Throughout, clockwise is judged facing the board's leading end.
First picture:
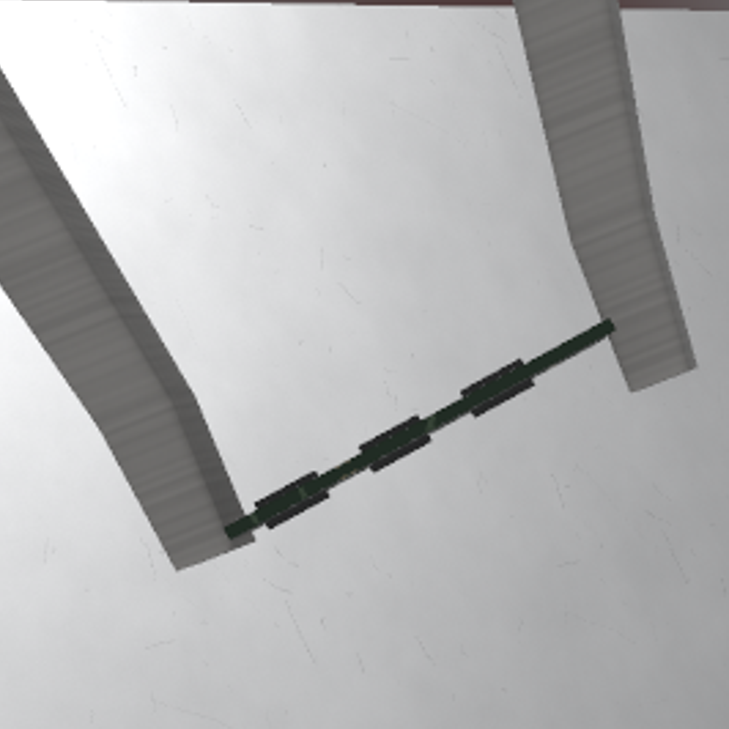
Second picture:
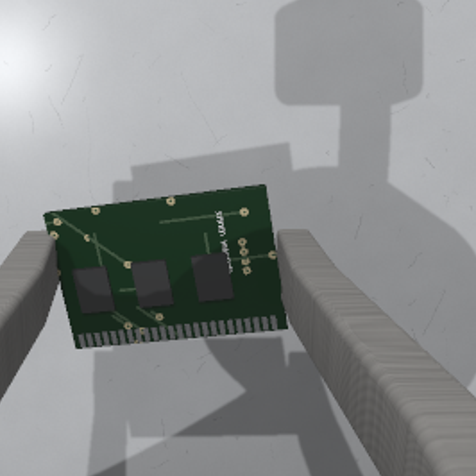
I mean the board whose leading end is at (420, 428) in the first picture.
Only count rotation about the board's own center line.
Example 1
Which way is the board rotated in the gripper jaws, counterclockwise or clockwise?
counterclockwise

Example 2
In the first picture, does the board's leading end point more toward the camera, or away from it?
toward
